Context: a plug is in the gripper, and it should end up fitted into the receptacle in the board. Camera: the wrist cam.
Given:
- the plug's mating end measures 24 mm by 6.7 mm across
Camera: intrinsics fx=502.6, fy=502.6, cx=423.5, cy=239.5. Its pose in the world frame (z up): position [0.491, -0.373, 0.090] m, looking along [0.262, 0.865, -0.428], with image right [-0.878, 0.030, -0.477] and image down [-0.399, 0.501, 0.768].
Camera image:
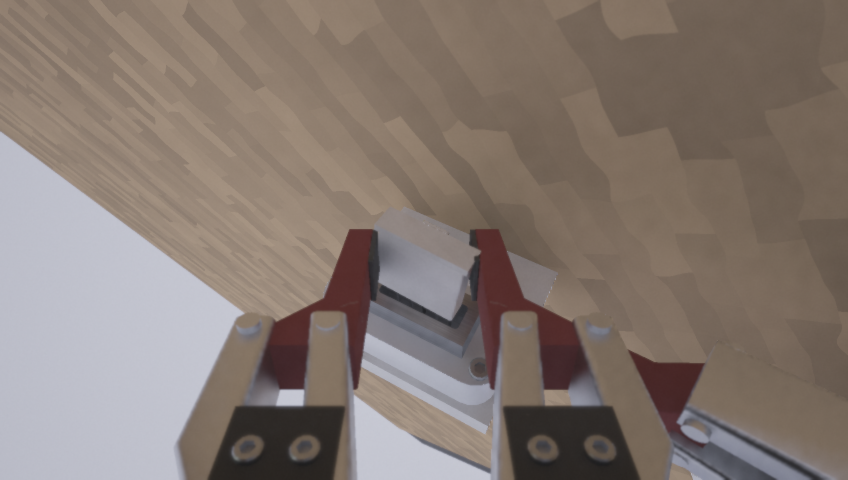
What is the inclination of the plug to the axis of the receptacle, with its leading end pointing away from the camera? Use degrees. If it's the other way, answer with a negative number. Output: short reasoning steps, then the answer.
Leading end at (418, 292)
20 mm back along its center line: (425, 247)
If it were straight, that would be at (413, 258)
The difference has a component of 10.0 px away from the camera
At about 3.58 px/mm, that's 10.0 / 3.58 = 2.8 mm
Its back end leans asin(2.8 / 20) = 8° that way, so its leading end points toward the camera
Answer: -8

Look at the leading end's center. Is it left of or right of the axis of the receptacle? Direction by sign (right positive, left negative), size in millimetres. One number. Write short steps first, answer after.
Leading end at (418, 292), receptacle at (422, 299)
Gap along the axis ≈ 1.3 mm
Pushed straight in, it lands at (418, 294)
Its miss has a component of 3.7 px left
Scale that way ≈ 3.6 px/mm
Offset = 3.7 / 3.6 = 1.0 mm
Answer: -1.0

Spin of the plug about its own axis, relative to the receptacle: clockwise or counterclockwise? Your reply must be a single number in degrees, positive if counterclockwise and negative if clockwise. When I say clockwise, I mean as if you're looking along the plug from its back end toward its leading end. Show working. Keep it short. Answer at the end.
Across its leading end, its midline runs from (381, 272) to (456, 312)
Matched to the receptacle, that would run from (381, 273) to (457, 312)
So it's rolled about 1° clockwise
Answer: -1

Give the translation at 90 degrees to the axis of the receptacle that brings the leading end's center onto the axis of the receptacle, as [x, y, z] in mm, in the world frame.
[-1.7, 0.0, 0.7]

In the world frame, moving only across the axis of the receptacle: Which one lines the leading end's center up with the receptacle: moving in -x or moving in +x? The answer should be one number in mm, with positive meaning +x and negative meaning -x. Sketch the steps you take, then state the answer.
Move right ≈ 1.0 mm, along [-0.82, -0.01, -0.57]
Move away from the camera ≈ -1.6 mm, along [0.57, 0.01, -0.82]
x: 1.0 × -0.82 + -1.6 × 0.57 = -1.7 mm
Answer: -1.7

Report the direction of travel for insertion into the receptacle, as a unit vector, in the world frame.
[-0.02, 1.00, 0.00]

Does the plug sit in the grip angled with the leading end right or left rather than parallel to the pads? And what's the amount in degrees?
Left, 6°

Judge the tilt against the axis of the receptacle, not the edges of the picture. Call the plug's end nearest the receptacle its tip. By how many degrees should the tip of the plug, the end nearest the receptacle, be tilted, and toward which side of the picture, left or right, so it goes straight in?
9° to the right

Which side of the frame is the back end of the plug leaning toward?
Right

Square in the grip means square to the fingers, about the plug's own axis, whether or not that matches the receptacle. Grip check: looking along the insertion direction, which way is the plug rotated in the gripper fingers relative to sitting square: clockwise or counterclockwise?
Clockwise

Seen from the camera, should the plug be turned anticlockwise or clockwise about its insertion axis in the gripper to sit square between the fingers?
Anticlockwise

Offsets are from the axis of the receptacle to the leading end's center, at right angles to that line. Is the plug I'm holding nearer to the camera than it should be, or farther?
It's farther than it should be.

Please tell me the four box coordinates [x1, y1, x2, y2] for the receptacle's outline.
[377, 270, 469, 330]

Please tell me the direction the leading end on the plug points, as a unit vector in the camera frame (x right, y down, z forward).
[-0.10, 0.63, 0.77]

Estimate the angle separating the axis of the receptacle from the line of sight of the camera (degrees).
24°

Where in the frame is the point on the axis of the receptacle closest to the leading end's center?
(422, 297)

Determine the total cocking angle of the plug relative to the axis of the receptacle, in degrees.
12°
